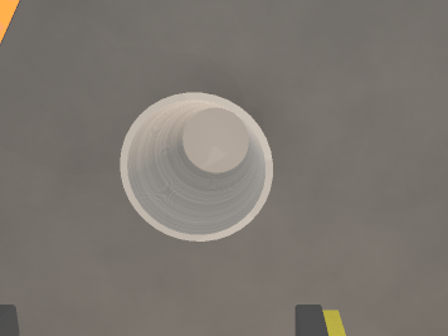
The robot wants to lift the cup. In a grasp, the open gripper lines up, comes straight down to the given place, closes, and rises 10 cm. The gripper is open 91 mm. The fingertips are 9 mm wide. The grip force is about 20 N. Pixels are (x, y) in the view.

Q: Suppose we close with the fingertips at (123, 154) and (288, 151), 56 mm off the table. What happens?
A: It's held firmly, and lifts cleanly.
